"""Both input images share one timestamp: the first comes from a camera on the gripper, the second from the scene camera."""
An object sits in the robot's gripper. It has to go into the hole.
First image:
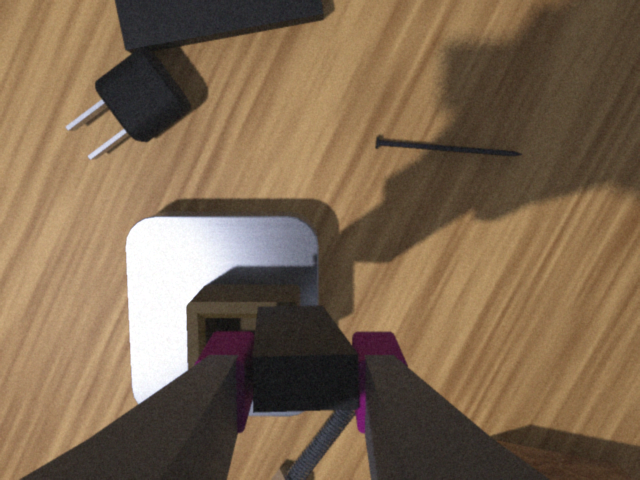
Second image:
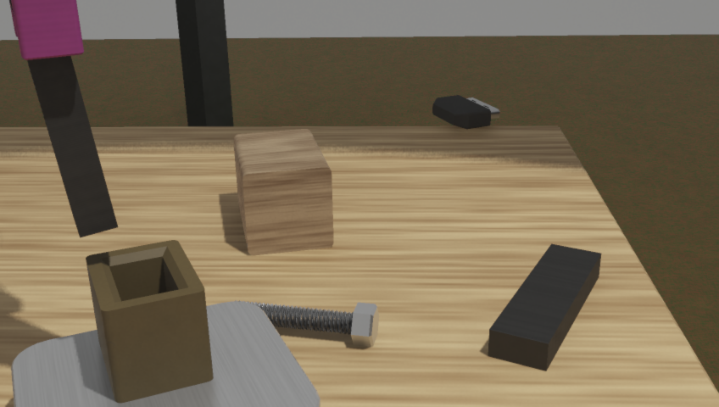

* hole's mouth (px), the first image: [242, 342]
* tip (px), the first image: [290, 323]
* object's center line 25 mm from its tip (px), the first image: [294, 337]
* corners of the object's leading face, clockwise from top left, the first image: [257, 306], [322, 305], [322, 339], [258, 340]
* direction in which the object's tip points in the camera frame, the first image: [-0.09, -0.03, 1.00]
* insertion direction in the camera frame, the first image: [0.00, -0.14, 0.99]
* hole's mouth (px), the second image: [142, 272]
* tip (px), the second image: [95, 222]
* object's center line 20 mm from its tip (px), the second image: [75, 154]
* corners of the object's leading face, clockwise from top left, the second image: [73, 217], [109, 208], [118, 227], [79, 238]
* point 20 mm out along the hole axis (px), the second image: [133, 204]
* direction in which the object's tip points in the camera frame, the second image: [0.15, 0.92, 0.35]
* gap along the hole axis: 10.4 mm
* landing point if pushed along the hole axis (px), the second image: [100, 255]
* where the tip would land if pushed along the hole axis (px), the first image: [292, 314]
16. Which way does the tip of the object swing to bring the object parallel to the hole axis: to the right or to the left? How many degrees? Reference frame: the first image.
2.8° right
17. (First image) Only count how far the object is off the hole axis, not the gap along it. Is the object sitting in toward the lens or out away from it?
in
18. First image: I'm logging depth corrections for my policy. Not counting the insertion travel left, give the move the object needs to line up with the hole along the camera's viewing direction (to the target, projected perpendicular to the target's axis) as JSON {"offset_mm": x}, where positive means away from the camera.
{"offset_mm": 13.4}
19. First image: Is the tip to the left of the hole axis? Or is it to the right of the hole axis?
right
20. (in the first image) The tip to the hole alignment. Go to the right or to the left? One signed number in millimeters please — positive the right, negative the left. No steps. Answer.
-12.4
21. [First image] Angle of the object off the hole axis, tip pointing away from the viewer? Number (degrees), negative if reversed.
7.5
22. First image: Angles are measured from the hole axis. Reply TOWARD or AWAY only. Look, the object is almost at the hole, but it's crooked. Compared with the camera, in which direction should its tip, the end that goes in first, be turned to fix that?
TOWARD
